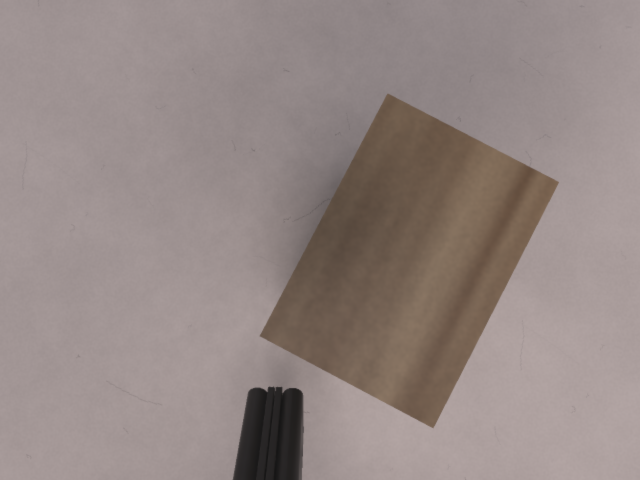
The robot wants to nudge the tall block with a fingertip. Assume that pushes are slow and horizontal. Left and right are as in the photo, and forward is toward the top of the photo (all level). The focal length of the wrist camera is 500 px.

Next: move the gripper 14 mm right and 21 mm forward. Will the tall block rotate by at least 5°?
No.
